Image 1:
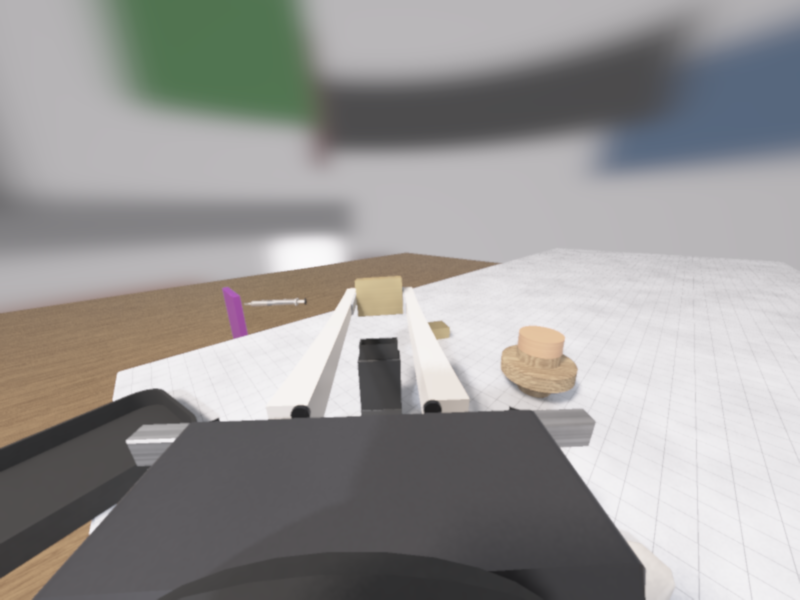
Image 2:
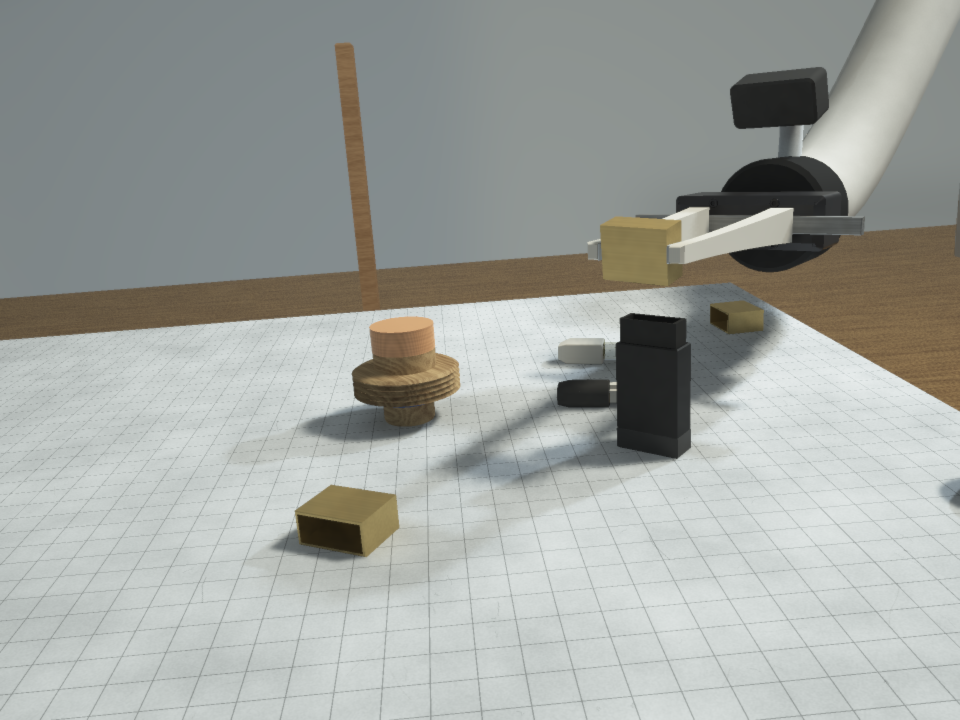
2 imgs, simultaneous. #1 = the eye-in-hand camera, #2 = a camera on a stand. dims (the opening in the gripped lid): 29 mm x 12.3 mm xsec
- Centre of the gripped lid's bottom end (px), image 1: x=381, y=313
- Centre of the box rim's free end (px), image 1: x=378, y=341
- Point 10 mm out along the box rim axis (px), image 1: x=377, y=328
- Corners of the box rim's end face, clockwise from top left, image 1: x=360, y=338, x=397, y=337, x=398, y=343, x=358, y=345
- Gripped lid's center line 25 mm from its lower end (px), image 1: x=378, y=278
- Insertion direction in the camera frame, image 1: [0.02, 0.96, 0.29]
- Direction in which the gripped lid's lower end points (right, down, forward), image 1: [0.06, 0.98, 0.17]
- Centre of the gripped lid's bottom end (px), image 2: x=642, y=277
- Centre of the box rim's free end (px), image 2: x=652, y=318
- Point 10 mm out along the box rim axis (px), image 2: x=652, y=296
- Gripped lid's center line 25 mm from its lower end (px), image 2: x=640, y=223
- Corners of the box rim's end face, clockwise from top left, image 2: x=619, y=318, x=630, y=312, x=686, y=318, x=675, y=324
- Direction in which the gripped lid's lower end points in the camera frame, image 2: [0.12, 0.91, 0.40]
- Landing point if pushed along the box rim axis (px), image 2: x=642, y=320
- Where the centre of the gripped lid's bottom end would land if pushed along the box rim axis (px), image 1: x=382, y=338
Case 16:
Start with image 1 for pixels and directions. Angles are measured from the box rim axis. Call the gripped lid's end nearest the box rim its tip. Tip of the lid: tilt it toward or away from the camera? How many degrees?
Away, 7°
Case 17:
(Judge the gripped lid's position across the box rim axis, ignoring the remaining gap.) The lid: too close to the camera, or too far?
Too far
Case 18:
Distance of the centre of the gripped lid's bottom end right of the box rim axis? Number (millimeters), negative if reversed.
2.7
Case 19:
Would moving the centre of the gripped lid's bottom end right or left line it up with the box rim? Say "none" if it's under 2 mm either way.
Left
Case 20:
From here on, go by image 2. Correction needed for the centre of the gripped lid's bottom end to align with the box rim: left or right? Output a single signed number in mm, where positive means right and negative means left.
4.3
